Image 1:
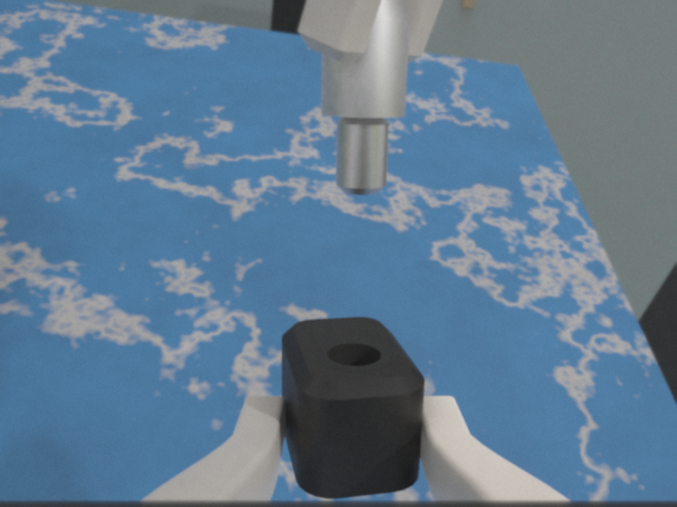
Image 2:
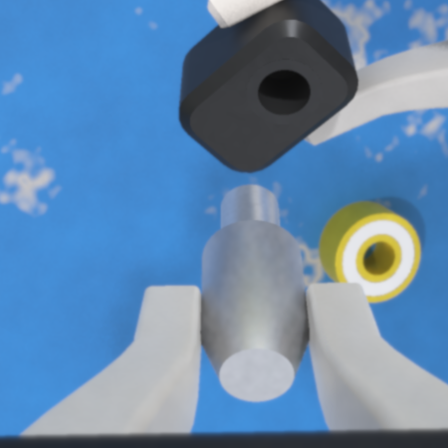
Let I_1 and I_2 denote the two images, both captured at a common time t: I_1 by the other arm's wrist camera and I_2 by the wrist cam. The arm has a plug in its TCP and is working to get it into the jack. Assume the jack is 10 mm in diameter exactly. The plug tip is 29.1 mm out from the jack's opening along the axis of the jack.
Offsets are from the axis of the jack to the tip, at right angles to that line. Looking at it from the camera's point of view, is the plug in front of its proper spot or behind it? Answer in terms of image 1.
behind

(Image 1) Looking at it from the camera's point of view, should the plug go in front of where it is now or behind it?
front

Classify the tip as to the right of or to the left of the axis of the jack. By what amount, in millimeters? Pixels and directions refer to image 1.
0 mm
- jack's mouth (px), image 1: (354, 354)
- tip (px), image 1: (360, 191)
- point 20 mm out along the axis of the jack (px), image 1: (357, 250)
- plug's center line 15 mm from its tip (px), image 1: (363, 109)
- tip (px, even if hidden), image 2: (249, 202)
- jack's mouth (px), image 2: (284, 92)
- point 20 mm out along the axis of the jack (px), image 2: (290, 152)
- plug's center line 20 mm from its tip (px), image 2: (252, 286)
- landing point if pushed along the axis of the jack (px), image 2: (246, 109)
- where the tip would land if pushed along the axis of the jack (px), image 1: (356, 337)

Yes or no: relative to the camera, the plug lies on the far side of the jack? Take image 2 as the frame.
Yes

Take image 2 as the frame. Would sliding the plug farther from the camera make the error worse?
Yes

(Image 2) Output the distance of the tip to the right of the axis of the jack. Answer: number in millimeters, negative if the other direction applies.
-7
